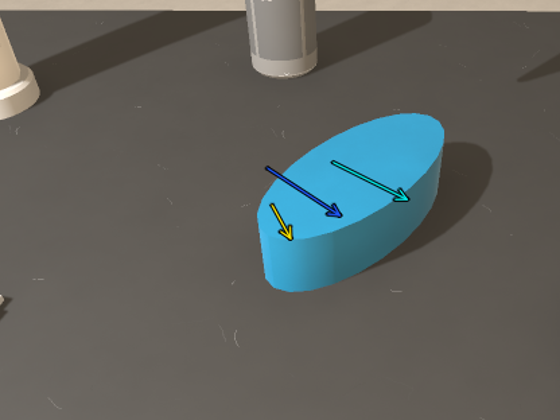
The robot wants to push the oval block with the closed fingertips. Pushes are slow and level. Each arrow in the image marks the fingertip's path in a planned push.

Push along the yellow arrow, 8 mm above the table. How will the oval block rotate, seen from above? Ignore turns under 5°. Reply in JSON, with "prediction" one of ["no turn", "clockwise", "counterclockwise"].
{"prediction": "counterclockwise"}
